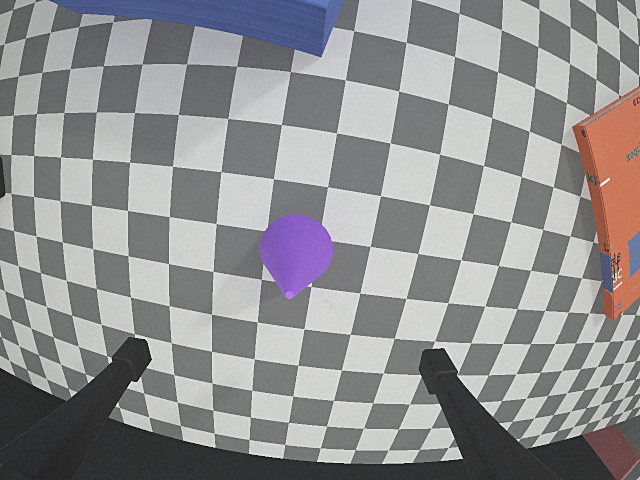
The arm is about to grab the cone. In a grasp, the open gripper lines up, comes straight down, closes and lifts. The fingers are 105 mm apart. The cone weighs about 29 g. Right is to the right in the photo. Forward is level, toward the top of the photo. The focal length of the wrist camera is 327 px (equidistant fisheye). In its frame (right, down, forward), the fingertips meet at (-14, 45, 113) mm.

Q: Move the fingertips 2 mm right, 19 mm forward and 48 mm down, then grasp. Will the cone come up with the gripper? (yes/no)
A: yes

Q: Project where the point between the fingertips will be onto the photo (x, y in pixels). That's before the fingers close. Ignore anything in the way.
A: (292, 267)

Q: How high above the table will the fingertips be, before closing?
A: 39 mm

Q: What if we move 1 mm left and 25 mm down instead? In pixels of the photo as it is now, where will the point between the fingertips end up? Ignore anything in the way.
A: (282, 327)

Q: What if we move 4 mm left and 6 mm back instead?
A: (270, 374)
